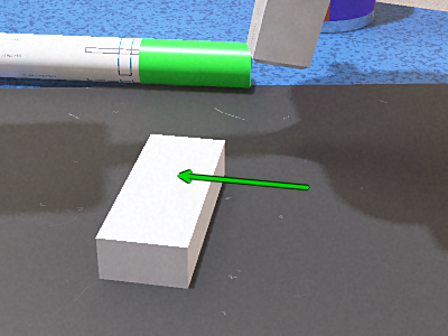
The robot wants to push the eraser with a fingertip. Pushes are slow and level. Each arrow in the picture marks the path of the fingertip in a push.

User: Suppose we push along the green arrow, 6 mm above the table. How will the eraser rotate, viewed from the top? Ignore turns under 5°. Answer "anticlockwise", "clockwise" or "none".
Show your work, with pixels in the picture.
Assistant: The push goes from (307, 187) to (180, 175).
In the picture, it goes mostly left.
The center of mass is at (167, 203).
The push's line passes above the center of mass.
Pushing left, above the center of mass, turns it counterclockwise.
Answer: anticlockwise
